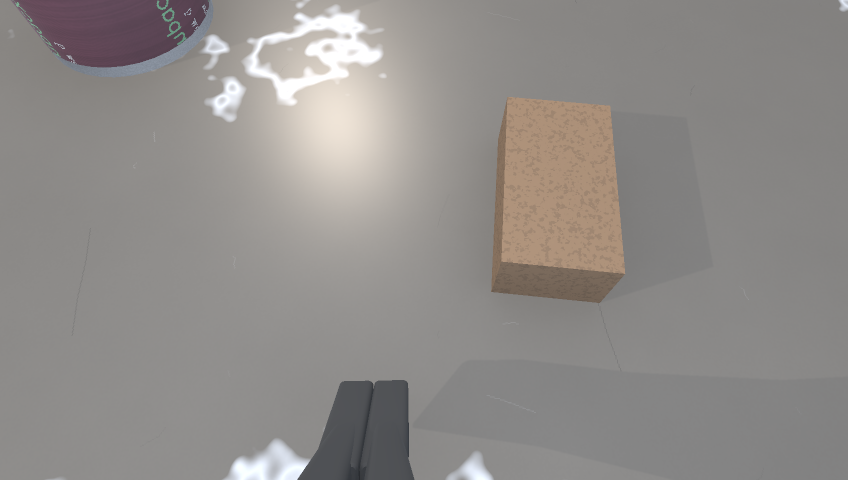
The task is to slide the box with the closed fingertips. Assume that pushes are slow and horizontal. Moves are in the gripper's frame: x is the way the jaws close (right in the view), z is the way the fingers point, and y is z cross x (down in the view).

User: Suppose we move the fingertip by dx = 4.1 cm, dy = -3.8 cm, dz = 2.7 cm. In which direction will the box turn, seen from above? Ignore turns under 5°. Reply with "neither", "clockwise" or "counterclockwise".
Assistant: neither
